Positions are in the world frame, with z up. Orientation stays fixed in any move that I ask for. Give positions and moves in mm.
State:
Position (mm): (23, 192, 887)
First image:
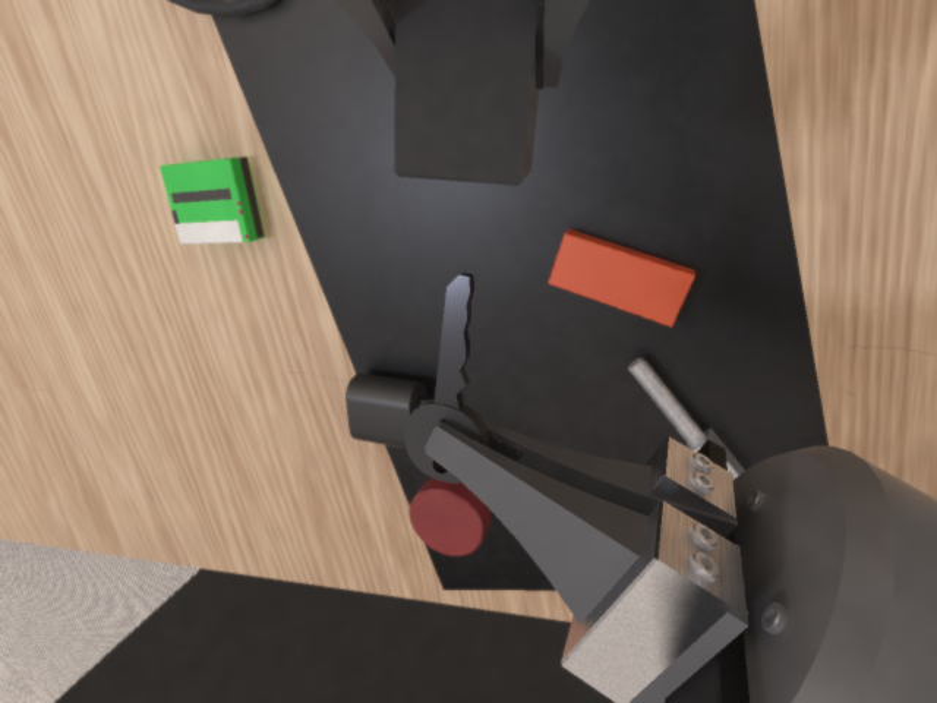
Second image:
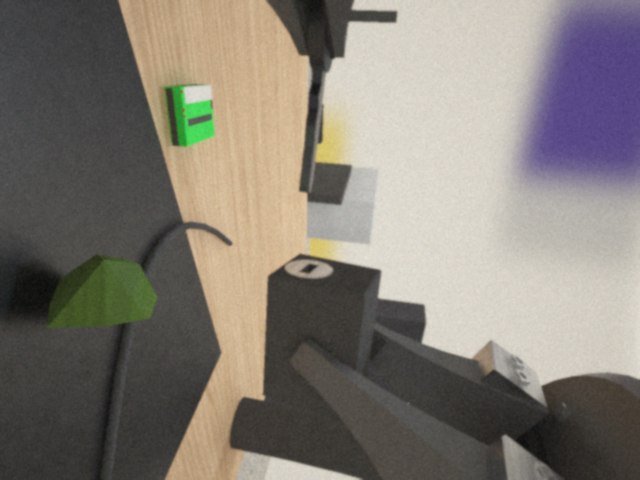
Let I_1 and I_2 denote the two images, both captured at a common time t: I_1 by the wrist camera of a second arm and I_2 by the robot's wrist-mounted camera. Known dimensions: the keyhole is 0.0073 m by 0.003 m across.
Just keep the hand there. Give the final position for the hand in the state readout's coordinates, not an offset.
(23, 192, 887)
